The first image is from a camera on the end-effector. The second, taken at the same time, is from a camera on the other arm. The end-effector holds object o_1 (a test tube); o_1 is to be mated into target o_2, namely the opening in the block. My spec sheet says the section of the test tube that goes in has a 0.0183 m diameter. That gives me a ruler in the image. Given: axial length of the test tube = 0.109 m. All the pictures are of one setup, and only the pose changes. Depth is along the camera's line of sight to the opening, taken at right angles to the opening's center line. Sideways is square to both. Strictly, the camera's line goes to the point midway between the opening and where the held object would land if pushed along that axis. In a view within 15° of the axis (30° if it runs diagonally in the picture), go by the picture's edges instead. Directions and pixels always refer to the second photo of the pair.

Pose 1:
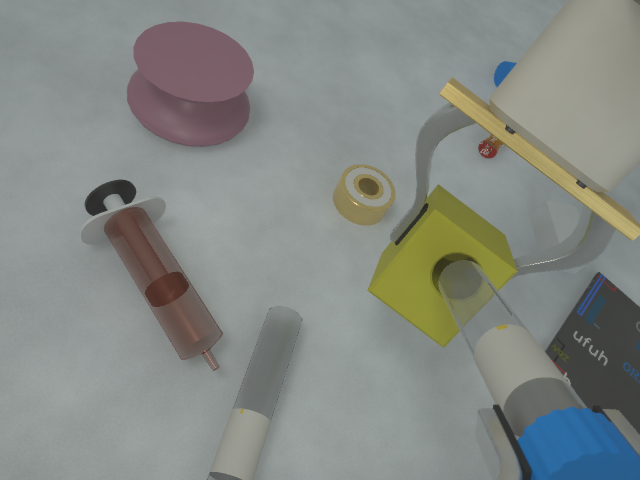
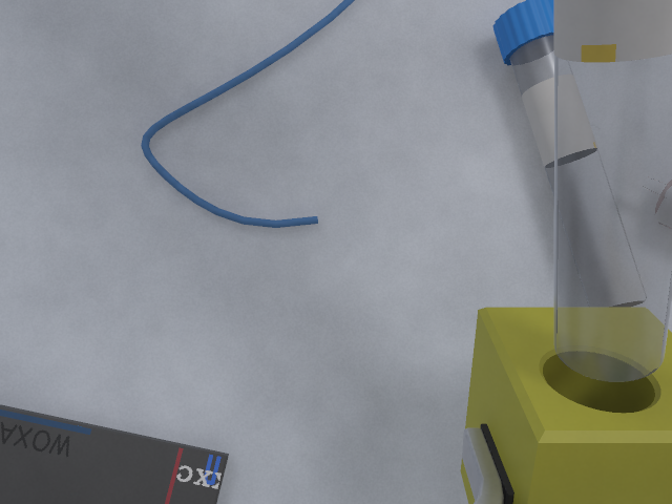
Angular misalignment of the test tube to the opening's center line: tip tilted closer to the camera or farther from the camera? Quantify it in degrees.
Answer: Farther, 11 degrees

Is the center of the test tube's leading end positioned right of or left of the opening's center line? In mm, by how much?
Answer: Right, 0.6 mm

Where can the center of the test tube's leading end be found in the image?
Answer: (606, 350)

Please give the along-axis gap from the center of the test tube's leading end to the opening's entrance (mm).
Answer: 7.1 mm

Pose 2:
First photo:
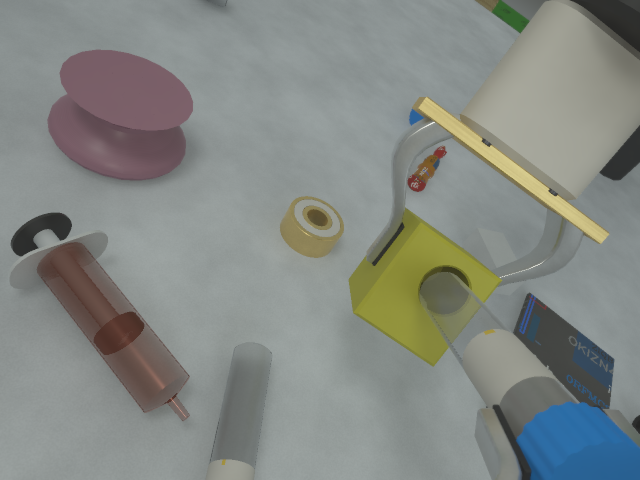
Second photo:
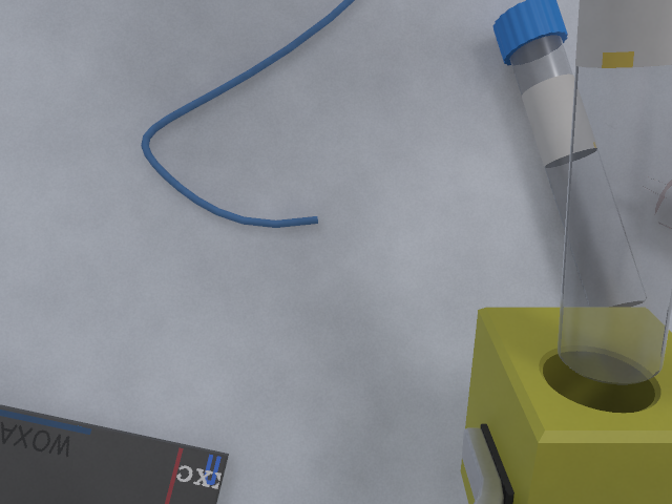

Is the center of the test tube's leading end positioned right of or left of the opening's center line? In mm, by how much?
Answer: Right, 1.1 mm

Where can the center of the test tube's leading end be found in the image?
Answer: (607, 358)

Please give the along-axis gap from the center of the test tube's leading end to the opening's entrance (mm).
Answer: 3.3 mm

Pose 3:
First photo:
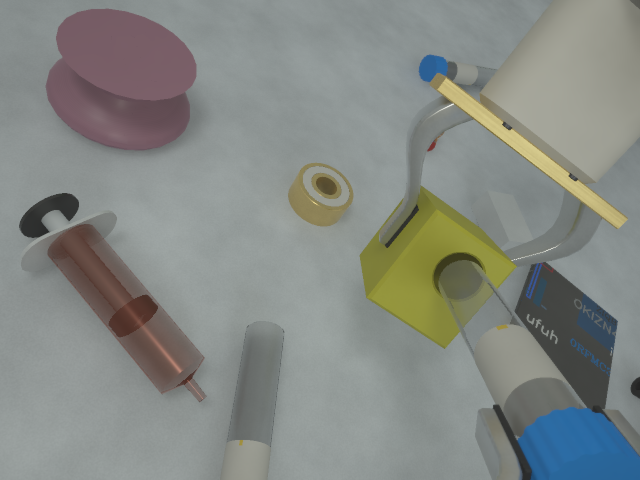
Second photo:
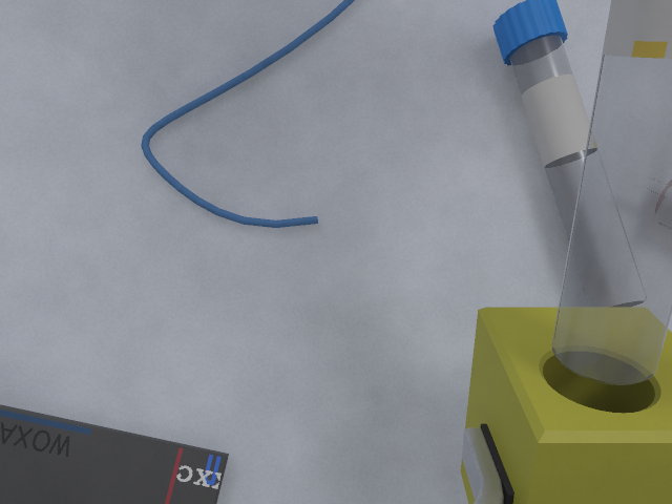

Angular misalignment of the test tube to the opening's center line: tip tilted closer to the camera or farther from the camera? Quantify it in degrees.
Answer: 0 degrees

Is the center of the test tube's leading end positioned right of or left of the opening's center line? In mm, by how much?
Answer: 0.0 mm

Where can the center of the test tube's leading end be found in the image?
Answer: (601, 358)

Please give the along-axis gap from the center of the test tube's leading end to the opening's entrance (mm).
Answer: 3.9 mm

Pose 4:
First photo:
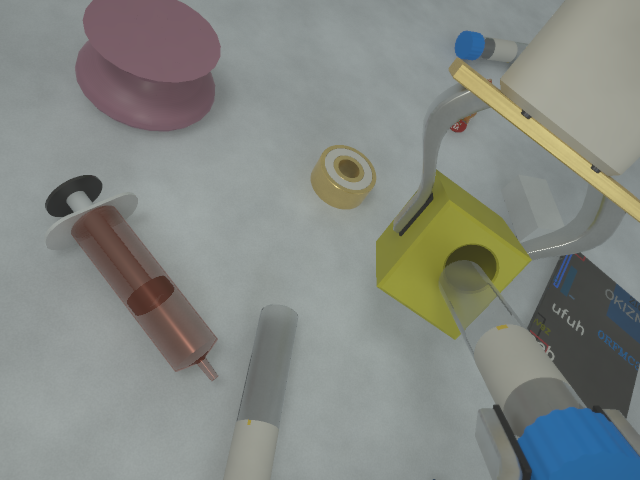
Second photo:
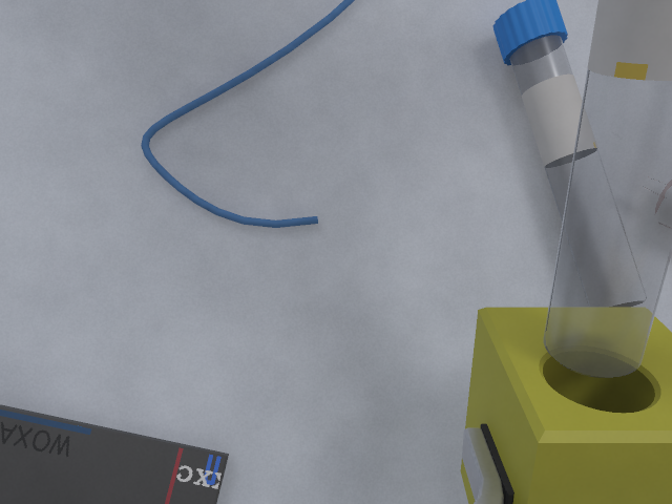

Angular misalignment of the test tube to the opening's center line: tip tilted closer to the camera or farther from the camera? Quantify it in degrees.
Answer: Farther, 5 degrees

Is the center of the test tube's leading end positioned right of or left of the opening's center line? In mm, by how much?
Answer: Left, 2.2 mm

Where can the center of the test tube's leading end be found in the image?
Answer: (590, 350)

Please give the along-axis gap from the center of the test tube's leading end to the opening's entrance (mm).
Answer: 2.1 mm
